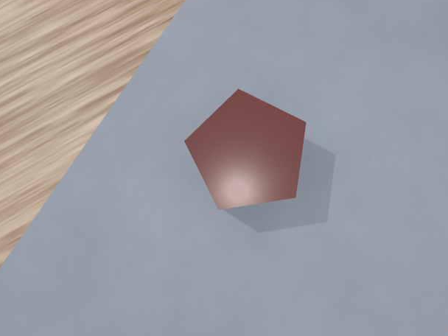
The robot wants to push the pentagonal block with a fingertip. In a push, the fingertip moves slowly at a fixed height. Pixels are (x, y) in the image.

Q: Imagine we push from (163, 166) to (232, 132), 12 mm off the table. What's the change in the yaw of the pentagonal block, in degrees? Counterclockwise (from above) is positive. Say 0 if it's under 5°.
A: -26
